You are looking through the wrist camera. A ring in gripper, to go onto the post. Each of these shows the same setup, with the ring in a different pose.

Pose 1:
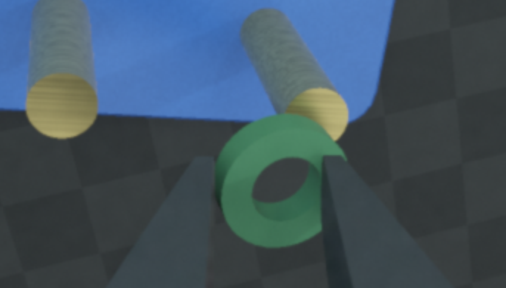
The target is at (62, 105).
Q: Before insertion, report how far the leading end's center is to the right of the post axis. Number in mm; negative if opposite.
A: 26.1
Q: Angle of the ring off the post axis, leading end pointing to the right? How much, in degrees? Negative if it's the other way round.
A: -5.7
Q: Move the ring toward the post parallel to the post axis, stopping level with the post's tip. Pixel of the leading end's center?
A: (272, 165)

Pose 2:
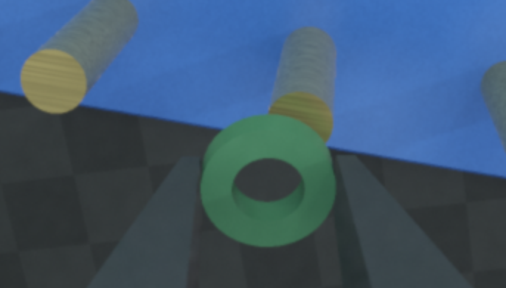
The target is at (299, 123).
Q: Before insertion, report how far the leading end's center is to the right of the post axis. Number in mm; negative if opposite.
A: -3.4
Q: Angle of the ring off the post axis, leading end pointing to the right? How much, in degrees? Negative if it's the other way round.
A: -6.9
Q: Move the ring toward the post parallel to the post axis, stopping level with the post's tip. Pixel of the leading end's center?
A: (268, 167)

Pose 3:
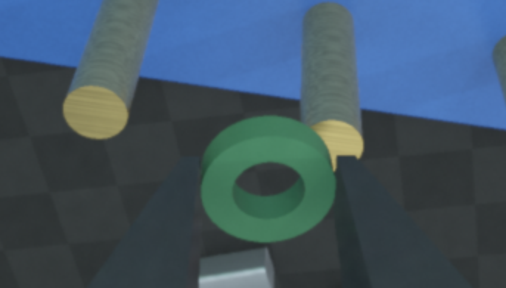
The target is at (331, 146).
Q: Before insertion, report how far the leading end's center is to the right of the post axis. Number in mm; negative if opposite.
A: -9.4
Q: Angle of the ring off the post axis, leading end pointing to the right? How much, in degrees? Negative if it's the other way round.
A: -5.6
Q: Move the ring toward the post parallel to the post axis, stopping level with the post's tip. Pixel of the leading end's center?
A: (268, 133)

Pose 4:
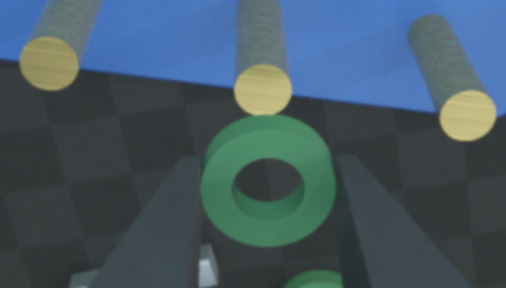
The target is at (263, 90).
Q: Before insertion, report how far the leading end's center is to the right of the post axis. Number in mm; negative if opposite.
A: 0.0
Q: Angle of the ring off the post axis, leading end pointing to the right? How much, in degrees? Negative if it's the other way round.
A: 0.0
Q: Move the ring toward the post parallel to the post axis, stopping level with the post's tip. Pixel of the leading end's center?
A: (263, 90)

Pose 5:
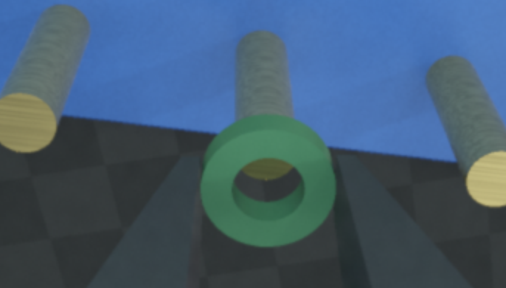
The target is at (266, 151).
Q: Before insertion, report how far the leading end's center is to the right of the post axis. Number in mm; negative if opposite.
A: 0.0
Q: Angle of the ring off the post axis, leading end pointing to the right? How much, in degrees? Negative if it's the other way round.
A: 0.0
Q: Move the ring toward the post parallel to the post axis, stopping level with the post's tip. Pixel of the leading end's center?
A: (266, 152)

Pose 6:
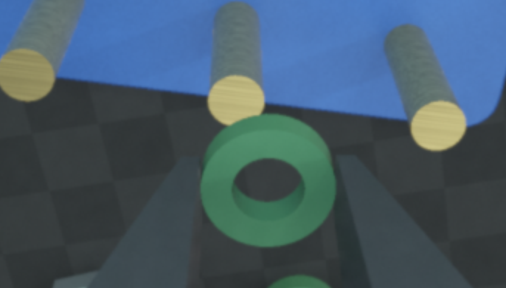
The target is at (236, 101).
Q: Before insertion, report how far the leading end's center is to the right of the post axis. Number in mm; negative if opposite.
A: 4.6
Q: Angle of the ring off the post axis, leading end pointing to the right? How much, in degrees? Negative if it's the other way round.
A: 0.0
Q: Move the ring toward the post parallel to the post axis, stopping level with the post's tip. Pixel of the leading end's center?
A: (262, 85)

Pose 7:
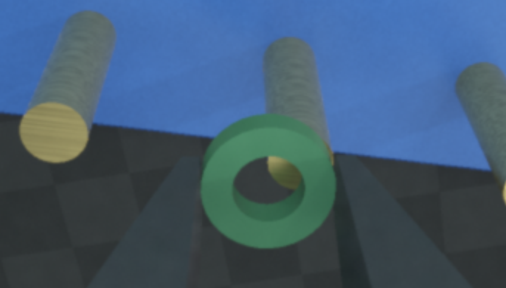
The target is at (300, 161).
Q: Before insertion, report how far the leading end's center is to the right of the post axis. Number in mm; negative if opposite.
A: -5.0
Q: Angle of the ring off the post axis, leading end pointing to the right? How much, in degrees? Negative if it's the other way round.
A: -1.7
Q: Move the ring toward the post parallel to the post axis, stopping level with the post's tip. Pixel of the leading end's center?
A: (266, 163)

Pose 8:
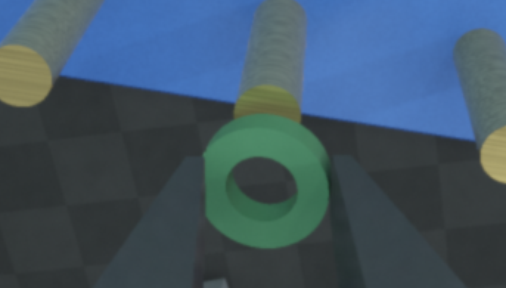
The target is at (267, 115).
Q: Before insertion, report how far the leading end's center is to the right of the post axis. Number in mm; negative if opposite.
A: 1.0
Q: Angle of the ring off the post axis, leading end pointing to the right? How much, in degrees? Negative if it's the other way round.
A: 6.1
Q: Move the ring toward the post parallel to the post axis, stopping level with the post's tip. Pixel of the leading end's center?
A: (268, 164)
